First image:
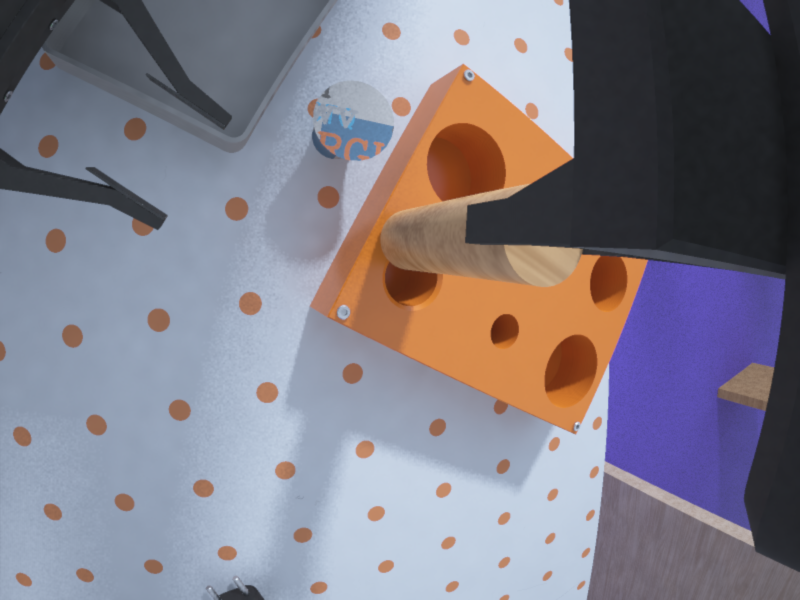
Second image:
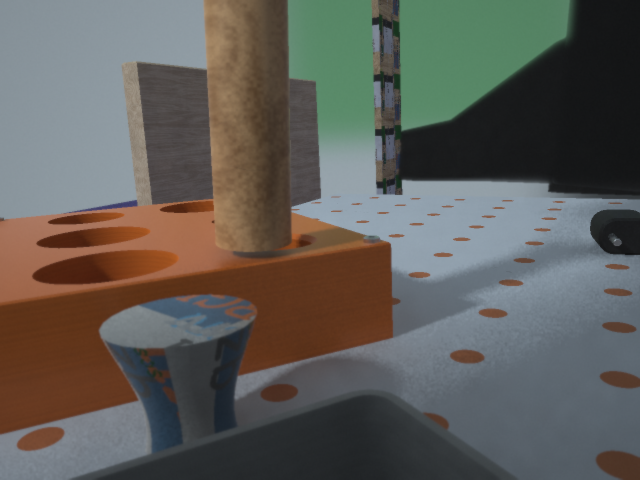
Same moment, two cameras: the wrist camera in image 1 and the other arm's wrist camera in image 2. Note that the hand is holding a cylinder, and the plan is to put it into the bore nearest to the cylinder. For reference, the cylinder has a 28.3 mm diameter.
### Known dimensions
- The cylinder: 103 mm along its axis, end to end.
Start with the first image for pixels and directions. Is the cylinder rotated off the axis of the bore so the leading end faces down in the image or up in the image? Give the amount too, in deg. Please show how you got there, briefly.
Leading end at x=409, y=239
50 mm back along its center line: x=457, y=237
If it were straight, that would be at x=464, y=239
The difference has a component of 0.8 px up in the image
At about 2.68 px/mm, that's 0.8 / 2.68 = 0.3 mm
Its rear end leans asin(0.3 / 50) = 0° that way
Answer: 0°
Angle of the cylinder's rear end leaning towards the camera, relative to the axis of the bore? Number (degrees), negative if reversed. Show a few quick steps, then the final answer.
If it were straight, the cylinder would be seen about 24° from end-on
It's seen about 21° from end-on
Its rear end leans 24 - 21 = 3° closer to the camera, so its leading end points farther from the camera
Answer: 3
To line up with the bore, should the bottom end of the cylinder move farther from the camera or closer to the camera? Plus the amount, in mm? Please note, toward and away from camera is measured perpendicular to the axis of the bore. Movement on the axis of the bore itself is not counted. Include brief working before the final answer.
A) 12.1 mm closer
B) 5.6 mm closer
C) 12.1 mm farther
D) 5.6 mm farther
The first image: leading end at x=409, y=239, bore at x=413, y=277
The second image: leading end at x=254, y=241, bore at x=277, y=241
Let g be the gap along the axis, d the offset away from the first image's camera, and s the offset downward in the first image
s ≈ -18.0 mm
In the first image it looks -5.0 mm out along the axis: 0.43 g + 0.9 d + 0.09 s = -5.0
In the second image it looks 0.5 mm out along the axis: 0.98 g + 0.14 d + 0.14 s = 0.5
Solving: g = 3.9 mm, d = -5.6 mm
Answer: D
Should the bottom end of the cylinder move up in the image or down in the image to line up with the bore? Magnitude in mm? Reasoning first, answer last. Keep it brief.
Leading end at x=409, y=239, bore at x=413, y=277
Gap along the axis ≈ 4.0 mm
Pushed straight in, it lands at x=405, y=239
Its miss has a component of 37.2 px up in the image
Scale that way ≈ 2.07 px/mm
Offset = 37.2 / 2.07 = 18.0 mm
Answer: down, 18.0 mm
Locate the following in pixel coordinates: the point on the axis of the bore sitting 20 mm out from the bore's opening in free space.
x=432, y=280
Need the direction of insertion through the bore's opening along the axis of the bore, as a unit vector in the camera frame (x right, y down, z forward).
[-0.39, -0.10, 0.92]
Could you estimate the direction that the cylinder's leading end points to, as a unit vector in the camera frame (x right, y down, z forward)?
[-0.33, -0.09, 0.94]
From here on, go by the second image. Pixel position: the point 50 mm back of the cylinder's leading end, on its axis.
x=249, y=104
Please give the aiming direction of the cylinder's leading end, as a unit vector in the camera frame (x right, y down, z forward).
[0.00, 0.97, 0.25]
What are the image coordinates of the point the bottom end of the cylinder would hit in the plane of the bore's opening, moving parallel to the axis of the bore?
x=254, y=252
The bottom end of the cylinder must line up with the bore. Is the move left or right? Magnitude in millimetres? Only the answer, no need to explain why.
right, 9.0 mm
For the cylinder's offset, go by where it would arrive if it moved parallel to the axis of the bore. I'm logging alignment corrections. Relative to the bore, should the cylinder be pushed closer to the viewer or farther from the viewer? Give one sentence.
It should be pushed farther from the viewer.
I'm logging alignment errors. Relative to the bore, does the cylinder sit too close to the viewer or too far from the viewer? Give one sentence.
It sits too close to the viewer.
